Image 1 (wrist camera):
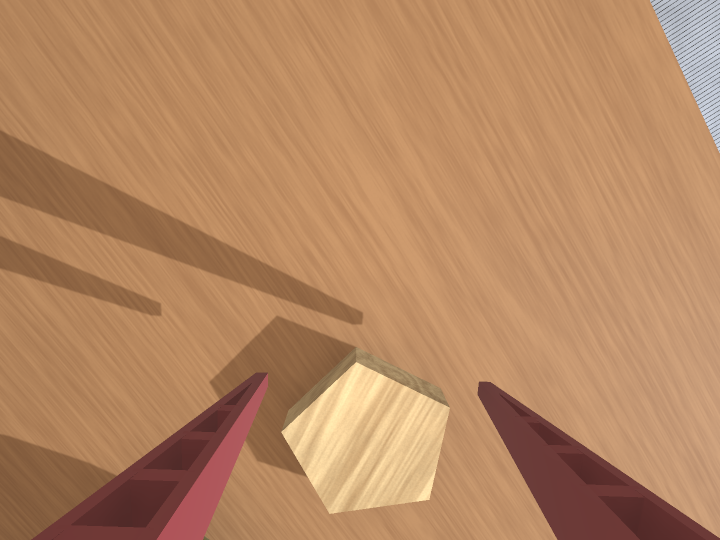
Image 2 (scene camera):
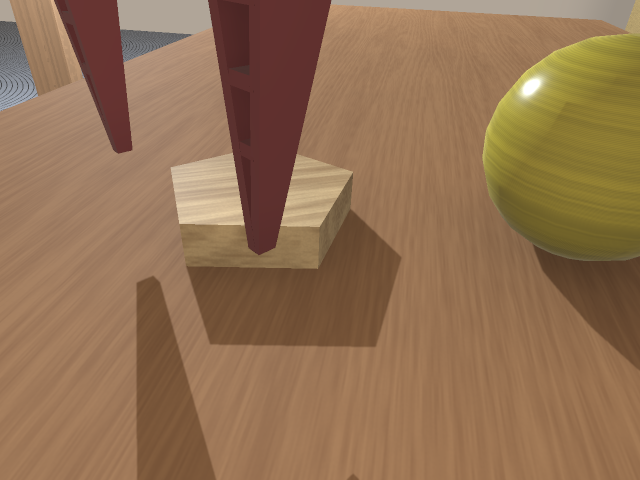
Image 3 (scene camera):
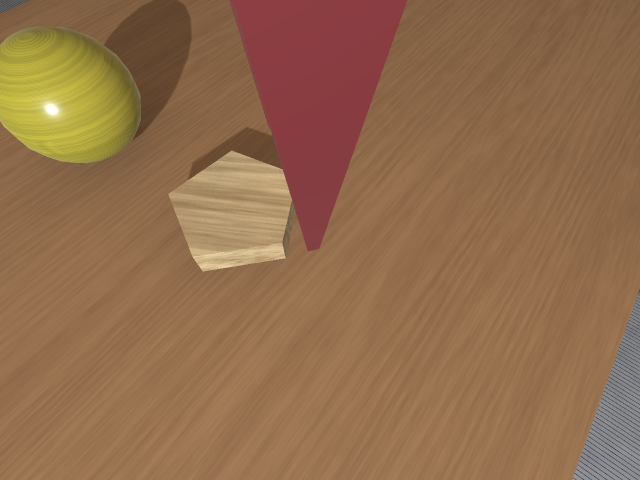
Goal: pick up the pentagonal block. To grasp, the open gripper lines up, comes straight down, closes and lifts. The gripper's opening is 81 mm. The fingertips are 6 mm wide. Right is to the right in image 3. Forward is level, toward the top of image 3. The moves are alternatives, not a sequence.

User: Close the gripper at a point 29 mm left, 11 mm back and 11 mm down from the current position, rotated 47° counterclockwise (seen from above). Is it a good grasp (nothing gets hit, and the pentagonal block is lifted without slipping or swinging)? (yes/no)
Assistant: yes

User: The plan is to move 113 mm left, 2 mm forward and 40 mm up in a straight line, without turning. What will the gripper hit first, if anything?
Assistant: The ball

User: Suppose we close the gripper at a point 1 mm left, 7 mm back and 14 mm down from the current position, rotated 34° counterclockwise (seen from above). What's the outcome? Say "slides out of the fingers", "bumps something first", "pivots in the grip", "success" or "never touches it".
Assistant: bumps something first

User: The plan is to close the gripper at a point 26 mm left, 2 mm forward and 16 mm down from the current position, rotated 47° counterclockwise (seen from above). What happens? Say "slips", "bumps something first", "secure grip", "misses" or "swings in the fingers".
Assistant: secure grip

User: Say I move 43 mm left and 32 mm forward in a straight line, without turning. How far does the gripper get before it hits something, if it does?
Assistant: All the way

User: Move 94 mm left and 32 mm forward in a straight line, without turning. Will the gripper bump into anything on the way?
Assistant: Yes

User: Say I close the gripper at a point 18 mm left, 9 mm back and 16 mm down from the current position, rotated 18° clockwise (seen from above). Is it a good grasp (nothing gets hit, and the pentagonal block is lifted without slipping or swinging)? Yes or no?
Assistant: Yes

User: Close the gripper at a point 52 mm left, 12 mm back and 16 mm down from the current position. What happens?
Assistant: It's held firmly, and lifts cleanly.

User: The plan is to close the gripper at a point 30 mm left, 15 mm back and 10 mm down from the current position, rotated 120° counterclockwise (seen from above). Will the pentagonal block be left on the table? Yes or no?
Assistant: No
